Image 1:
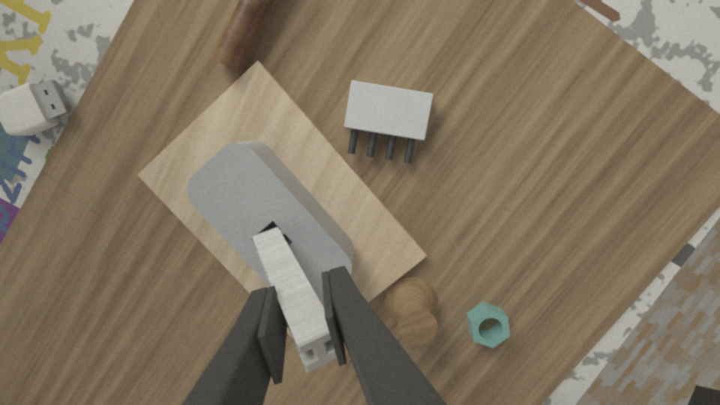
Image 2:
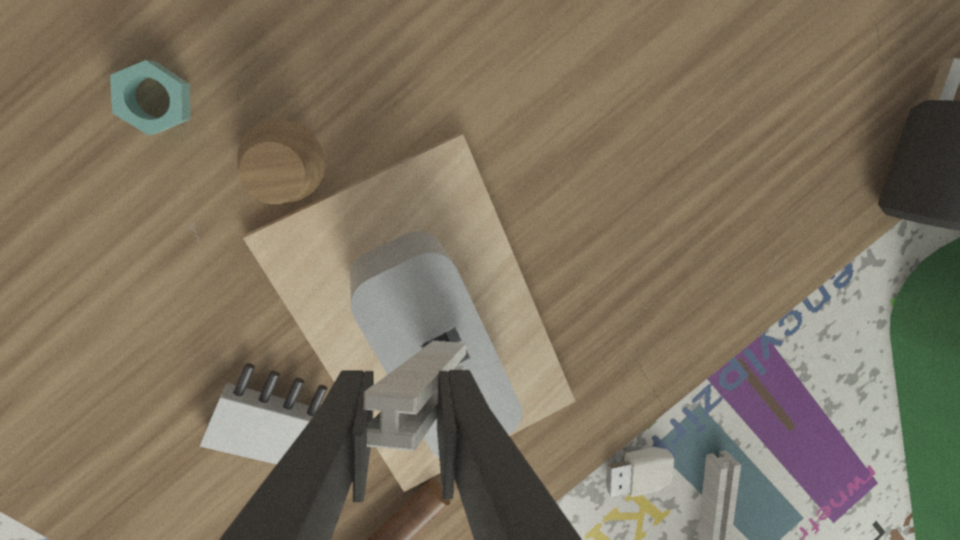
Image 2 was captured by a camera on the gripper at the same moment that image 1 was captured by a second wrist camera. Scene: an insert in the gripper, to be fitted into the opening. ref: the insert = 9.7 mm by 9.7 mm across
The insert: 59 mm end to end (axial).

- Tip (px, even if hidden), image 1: (268, 242)
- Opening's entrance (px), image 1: (272, 241)
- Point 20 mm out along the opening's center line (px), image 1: (257, 259)
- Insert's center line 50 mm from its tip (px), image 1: (309, 327)
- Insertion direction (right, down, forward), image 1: [0.03, -0.18, 0.98]
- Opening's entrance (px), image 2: (445, 351)
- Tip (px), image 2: (449, 358)
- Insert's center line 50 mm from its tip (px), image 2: (402, 407)
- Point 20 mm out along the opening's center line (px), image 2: (460, 387)
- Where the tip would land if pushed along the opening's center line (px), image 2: (447, 353)
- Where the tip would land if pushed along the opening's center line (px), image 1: (270, 239)
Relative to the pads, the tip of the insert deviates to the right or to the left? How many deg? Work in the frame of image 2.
Right, 15°
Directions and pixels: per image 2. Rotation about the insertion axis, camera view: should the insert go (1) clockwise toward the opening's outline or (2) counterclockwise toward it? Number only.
2
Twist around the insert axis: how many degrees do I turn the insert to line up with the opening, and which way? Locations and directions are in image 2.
27°, counterclockwise
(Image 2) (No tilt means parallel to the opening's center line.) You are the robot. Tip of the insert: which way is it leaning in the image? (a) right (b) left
a
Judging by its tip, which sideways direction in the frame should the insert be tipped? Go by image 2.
Left
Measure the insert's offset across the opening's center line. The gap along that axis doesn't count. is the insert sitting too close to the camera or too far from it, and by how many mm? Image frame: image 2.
too far from the camera, 1 mm
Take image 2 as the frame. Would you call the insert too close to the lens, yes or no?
No
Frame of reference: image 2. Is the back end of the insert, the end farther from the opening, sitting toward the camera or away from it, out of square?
Toward the camera
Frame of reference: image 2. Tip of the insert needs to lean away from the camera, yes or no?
No
